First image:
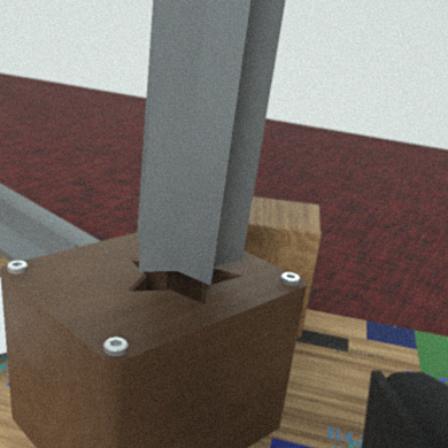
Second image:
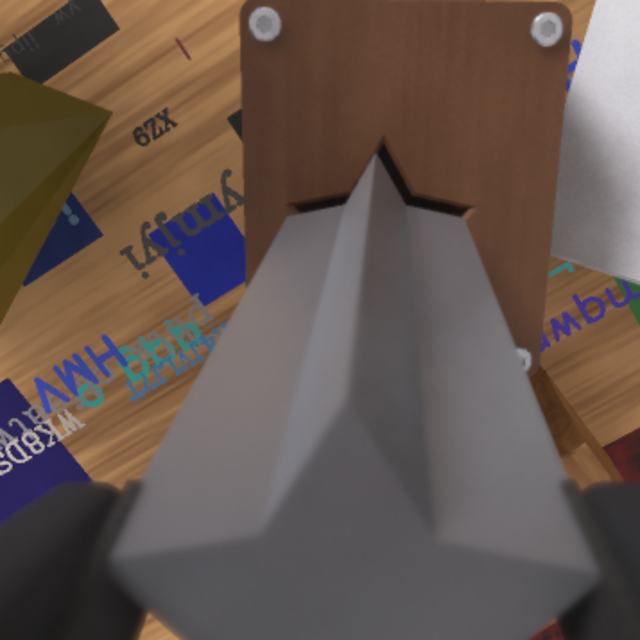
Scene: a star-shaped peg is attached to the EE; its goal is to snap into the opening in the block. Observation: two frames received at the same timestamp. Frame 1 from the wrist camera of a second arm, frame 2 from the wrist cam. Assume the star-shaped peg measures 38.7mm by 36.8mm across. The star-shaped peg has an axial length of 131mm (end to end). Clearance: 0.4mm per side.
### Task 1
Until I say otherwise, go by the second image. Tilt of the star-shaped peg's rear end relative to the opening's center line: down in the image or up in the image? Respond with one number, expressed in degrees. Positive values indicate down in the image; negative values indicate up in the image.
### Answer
0
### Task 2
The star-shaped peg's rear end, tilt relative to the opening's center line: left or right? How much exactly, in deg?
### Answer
left, 2°
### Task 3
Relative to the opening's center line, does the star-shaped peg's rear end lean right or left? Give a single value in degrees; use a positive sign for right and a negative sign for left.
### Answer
-2
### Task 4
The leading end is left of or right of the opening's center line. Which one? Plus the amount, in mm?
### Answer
left, 1.5 mm
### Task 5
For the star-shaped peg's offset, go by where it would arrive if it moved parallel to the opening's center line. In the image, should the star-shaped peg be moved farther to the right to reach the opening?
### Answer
Yes
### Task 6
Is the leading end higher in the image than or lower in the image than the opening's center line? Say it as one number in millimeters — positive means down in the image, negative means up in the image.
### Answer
0.4
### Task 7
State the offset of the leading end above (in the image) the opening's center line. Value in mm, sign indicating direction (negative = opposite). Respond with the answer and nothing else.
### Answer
-0.4
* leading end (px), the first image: (185, 257)
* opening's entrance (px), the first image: (179, 274)
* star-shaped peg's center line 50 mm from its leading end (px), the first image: (201, 111)
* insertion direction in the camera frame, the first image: [-0.07, 0.89, 0.45]
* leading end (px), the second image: (375, 245)
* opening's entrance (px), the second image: (381, 236)
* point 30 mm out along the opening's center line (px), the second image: (386, 270)
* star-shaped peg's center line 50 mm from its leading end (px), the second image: (370, 315)
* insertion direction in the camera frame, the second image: [0.00, -0.33, 0.94]
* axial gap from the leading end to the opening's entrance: 7.3 mm
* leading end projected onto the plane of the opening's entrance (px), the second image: (374, 238)
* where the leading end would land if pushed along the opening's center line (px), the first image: (183, 275)
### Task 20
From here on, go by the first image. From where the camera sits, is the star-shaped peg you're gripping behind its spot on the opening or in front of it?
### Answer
In front
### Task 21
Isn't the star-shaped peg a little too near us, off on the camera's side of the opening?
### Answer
Yes
